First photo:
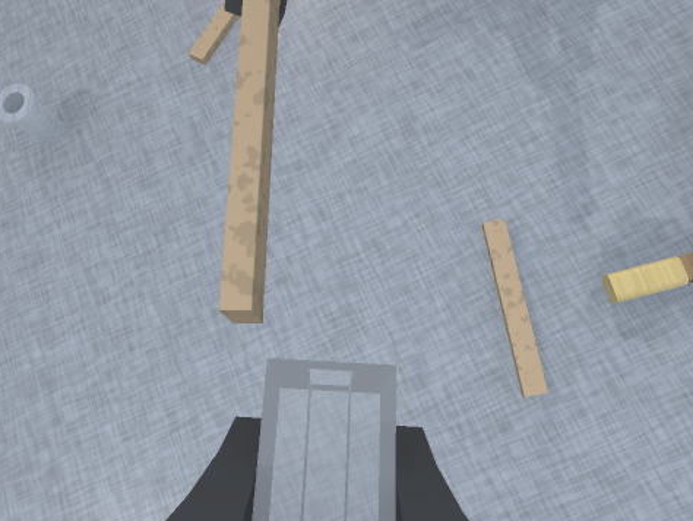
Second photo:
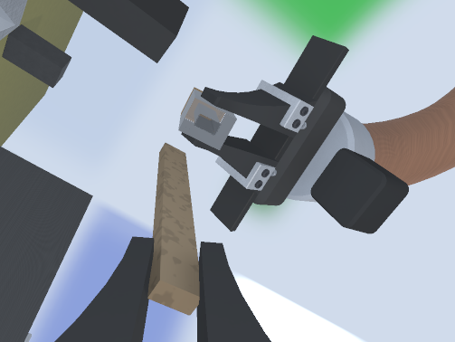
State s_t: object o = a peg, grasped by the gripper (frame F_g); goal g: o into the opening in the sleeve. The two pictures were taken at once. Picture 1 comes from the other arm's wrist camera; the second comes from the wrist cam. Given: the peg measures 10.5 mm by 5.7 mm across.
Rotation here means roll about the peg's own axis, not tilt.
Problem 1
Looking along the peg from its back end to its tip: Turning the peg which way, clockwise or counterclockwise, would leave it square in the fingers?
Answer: Counterclockwise
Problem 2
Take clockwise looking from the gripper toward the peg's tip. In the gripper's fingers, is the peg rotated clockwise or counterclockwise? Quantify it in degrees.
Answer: Clockwise, 26°
